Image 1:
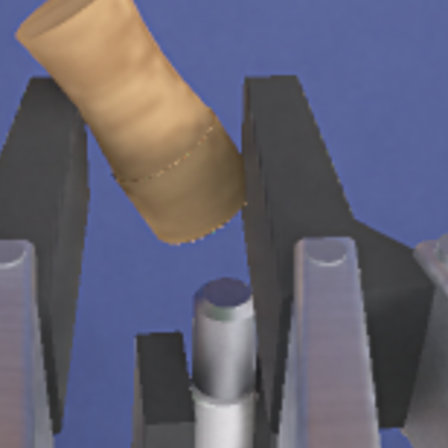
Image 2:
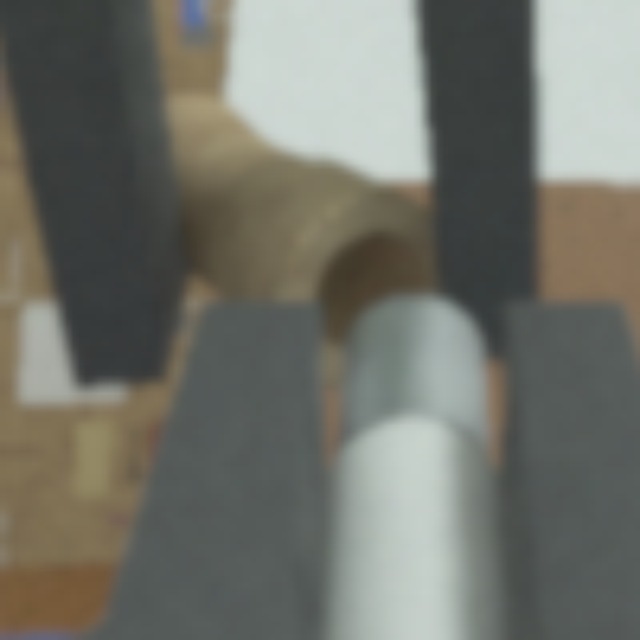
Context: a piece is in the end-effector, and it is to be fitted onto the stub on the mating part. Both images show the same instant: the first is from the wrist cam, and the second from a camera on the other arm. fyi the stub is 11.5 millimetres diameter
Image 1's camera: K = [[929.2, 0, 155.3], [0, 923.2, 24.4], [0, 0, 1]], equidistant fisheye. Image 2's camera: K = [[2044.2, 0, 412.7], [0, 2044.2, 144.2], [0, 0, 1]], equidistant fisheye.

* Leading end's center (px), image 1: [205, 204]
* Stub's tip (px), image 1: [227, 292]
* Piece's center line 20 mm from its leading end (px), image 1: [140, 110]
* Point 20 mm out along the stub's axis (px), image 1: [231, 196]
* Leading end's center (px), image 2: [371, 294]
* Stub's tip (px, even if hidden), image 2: [413, 349]
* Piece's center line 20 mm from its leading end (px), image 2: [271, 232]
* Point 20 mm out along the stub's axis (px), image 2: [413, 247]
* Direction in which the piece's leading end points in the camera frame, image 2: [0.51, 0.24, -0.83]
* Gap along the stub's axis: 16.6 mm
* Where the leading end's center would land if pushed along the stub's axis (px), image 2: [368, 382]
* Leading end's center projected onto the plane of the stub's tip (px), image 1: [203, 282]
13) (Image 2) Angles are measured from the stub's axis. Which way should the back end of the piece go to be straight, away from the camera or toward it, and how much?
Toward the camera, 6 degrees.
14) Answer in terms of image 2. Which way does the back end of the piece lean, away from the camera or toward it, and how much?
Away from the camera, 6 degrees.
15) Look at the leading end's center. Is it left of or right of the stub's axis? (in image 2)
Left
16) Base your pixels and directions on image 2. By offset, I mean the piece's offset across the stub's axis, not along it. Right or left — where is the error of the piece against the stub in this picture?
Left
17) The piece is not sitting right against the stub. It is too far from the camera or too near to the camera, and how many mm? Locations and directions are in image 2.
Too far from the camera, by 3.2 mm.
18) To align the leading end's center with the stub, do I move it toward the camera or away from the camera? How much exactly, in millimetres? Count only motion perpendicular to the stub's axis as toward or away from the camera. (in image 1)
Toward, 2.5 mm
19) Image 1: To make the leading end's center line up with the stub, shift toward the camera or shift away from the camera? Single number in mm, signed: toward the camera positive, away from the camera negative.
2.5
